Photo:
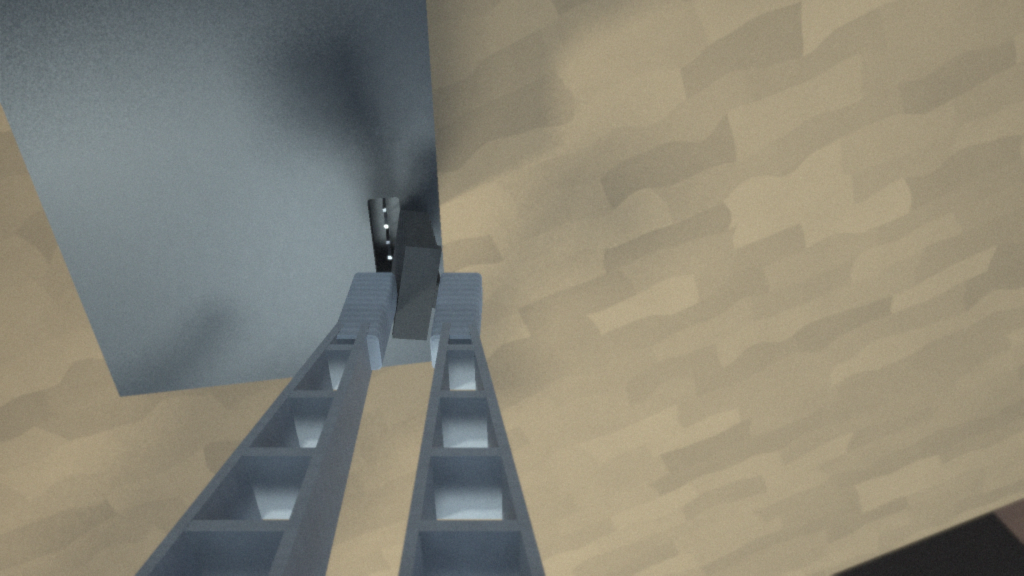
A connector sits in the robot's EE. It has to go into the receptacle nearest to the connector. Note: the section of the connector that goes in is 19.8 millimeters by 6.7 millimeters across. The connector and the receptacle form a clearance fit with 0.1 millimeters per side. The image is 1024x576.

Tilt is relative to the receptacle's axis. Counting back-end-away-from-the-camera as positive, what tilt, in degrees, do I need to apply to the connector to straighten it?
5 degrees

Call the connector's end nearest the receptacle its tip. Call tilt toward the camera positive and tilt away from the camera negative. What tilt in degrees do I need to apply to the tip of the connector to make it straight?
+5°

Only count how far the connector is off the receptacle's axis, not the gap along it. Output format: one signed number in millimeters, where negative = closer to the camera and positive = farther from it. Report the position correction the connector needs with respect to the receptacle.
-3.1

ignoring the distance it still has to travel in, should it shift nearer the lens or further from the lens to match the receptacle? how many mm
nearer the lens, 3.1 mm

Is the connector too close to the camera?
No.

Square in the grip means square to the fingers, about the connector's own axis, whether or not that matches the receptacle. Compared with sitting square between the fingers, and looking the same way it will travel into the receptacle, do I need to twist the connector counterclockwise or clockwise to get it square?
counterclockwise

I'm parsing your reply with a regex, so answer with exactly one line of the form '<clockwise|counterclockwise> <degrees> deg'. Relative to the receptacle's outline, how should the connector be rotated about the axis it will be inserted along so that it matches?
counterclockwise 13 deg

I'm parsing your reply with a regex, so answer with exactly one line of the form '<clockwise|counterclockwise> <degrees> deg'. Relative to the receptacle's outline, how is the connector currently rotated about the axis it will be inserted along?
clockwise 13 deg

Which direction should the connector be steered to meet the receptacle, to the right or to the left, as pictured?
It should be steered to the left.

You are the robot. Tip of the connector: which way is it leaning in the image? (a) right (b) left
b

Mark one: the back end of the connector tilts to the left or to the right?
right
